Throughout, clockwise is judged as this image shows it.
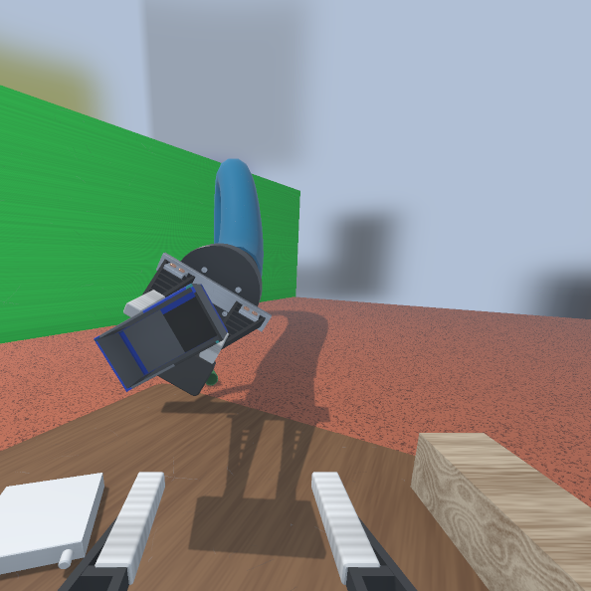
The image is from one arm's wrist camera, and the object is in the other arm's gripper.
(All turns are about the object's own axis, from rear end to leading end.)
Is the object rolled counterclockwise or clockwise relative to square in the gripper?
clockwise
